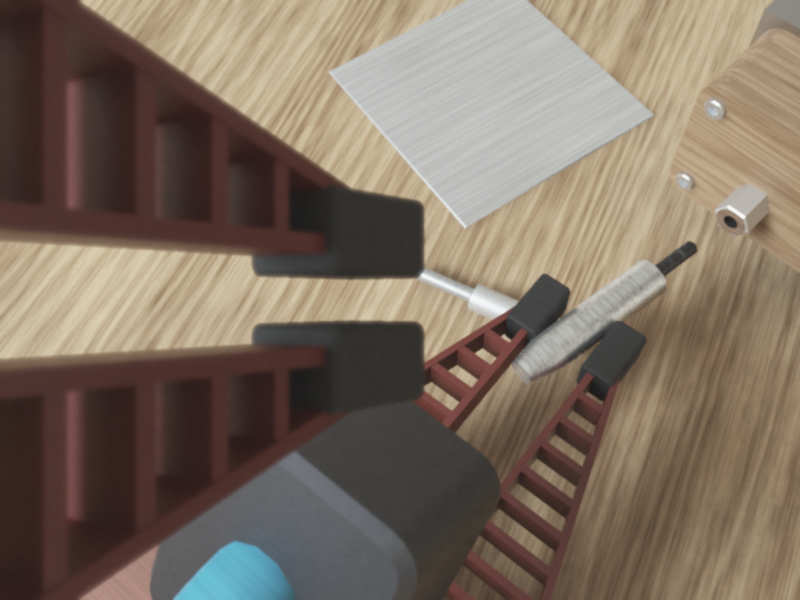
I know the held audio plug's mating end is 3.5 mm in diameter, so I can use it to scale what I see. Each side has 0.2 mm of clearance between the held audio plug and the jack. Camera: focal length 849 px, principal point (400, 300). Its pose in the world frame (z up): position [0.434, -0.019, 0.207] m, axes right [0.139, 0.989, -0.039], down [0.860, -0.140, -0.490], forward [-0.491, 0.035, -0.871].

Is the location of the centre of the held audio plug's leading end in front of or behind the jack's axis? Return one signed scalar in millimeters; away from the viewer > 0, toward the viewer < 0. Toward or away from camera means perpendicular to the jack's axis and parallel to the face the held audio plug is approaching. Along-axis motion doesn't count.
-2.8

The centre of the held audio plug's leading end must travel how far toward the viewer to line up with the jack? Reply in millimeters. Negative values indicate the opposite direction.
-2.8

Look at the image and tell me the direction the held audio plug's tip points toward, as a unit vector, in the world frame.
[-0.48, 0.87, 0.00]

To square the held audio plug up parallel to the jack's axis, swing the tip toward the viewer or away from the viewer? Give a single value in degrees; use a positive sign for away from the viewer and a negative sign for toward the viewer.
1

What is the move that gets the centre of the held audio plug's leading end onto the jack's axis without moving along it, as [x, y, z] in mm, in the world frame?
[1.4, 1.0, -3.2]

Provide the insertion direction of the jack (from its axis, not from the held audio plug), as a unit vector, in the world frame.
[-0.59, 0.81, 0.00]

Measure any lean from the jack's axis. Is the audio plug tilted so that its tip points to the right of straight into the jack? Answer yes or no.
yes

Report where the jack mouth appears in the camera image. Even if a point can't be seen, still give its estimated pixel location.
(730, 222)

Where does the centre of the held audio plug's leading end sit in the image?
(693, 246)

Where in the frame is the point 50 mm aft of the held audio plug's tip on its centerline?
(536, 362)

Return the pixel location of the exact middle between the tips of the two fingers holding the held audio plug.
(591, 314)

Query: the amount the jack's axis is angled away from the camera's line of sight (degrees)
53 degrees

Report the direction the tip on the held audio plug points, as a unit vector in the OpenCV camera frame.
[0.80, -0.54, 0.27]

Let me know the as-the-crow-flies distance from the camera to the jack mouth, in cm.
22.7 cm

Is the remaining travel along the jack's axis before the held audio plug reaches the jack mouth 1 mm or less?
no

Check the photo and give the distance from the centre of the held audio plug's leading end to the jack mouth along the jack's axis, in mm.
14.5 mm

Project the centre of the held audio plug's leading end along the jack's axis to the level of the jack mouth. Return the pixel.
(728, 210)
